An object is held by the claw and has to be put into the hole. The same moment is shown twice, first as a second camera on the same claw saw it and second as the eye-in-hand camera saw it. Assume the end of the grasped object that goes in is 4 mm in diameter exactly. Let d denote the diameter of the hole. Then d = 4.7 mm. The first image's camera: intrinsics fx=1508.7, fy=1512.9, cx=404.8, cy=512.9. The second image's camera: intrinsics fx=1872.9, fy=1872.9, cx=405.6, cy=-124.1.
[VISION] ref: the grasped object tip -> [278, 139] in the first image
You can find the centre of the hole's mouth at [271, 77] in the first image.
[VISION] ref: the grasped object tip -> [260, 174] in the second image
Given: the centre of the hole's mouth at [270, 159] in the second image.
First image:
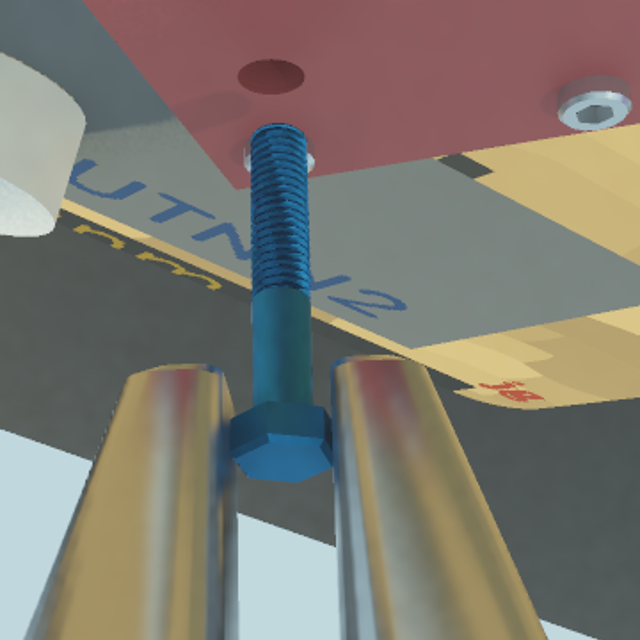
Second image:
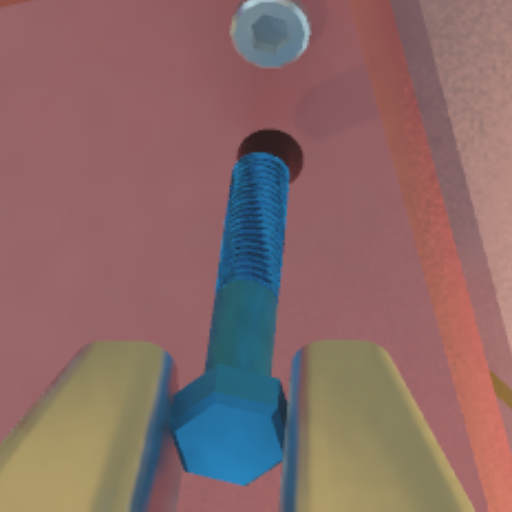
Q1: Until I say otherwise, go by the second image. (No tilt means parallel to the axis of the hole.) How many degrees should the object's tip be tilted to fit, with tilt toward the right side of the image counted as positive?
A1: 1.7°
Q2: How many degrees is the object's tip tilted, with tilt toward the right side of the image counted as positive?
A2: -1.7°
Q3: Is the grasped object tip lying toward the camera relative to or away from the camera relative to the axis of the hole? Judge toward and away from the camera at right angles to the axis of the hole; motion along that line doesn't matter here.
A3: toward
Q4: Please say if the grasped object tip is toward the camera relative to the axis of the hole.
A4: yes
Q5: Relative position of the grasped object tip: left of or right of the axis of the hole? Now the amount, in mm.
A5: left, 0.5 mm
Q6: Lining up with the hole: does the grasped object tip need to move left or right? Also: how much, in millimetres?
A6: right, 0.5 mm
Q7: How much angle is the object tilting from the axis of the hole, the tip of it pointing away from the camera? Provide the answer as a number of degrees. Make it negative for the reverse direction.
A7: -8.8
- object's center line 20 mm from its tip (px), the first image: [283, 396]
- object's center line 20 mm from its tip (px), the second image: [236, 385]
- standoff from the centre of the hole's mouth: 4.2 mm
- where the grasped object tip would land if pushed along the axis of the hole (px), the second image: [265, 145]
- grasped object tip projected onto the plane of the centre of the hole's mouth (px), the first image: [276, 84]
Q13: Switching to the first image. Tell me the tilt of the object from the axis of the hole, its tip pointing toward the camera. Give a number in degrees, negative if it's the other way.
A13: -8.9
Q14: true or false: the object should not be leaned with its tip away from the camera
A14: true
